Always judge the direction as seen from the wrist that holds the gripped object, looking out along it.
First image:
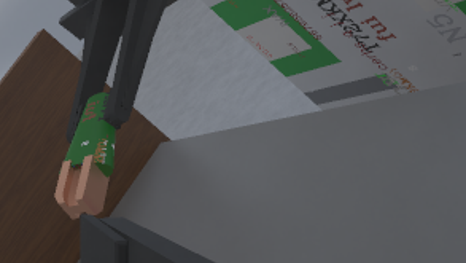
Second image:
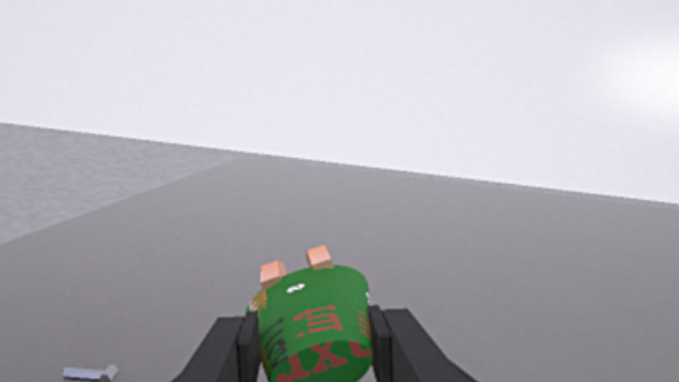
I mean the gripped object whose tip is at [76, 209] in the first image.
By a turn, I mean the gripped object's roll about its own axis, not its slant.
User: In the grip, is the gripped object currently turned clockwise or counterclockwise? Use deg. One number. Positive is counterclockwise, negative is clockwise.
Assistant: +16
